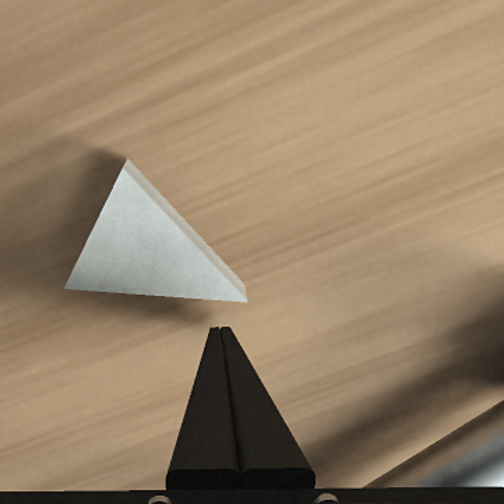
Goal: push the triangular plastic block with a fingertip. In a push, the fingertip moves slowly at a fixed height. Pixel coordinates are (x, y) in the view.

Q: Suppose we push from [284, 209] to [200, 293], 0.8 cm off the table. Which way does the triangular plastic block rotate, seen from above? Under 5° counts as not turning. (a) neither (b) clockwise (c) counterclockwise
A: b
